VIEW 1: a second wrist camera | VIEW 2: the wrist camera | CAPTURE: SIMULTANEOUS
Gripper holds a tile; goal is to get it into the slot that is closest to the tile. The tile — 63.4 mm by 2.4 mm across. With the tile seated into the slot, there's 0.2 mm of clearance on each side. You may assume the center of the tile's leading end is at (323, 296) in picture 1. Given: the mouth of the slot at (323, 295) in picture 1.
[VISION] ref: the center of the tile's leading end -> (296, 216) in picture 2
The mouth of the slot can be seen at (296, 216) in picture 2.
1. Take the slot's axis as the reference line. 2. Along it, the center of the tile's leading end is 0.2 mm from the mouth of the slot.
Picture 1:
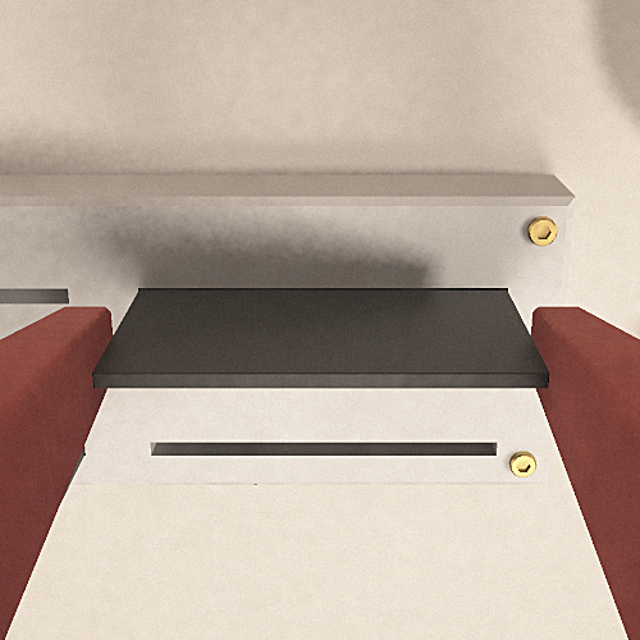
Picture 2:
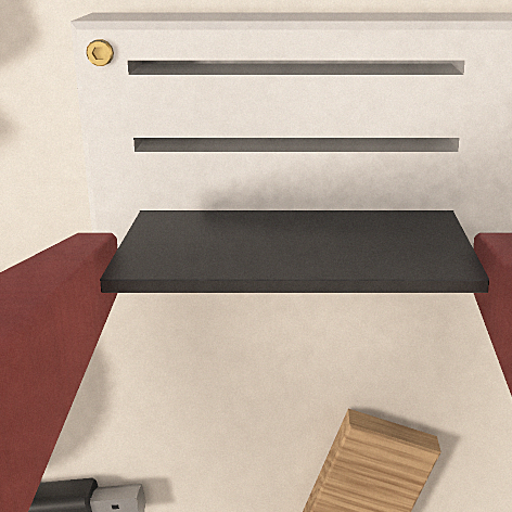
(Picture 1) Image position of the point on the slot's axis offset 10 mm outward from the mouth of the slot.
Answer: (322, 316)
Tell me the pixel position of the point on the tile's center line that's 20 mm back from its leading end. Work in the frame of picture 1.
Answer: (322, 339)
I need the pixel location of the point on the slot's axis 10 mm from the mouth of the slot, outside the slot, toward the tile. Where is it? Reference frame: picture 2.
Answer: (296, 233)
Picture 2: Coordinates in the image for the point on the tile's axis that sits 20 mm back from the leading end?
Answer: (295, 252)
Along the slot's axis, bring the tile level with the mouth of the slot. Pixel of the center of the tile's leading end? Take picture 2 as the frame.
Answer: (296, 216)
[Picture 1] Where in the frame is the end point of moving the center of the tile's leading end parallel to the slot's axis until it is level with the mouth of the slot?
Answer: (323, 296)
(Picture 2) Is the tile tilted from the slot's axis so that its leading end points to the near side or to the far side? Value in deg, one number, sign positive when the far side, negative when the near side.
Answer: 0
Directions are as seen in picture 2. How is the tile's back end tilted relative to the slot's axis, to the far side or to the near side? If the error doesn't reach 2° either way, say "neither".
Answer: neither
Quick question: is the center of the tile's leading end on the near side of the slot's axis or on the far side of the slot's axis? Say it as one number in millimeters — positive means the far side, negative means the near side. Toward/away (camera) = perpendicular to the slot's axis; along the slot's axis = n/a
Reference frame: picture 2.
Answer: -0.1
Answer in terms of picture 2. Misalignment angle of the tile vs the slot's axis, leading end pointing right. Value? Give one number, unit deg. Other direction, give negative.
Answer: 0
